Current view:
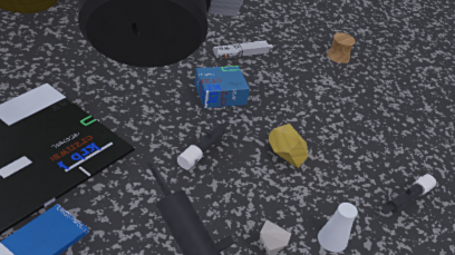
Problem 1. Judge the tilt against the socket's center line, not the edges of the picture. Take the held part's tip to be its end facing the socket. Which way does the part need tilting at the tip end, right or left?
Right
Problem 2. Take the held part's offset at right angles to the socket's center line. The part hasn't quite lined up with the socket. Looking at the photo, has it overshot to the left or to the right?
It has overshot to the right.
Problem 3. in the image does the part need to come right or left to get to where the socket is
left
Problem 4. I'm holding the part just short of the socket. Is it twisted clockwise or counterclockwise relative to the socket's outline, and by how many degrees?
Counterclockwise, 12 degrees.
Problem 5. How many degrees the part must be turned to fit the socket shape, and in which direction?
12° clockwise
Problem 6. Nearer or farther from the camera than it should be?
nearer
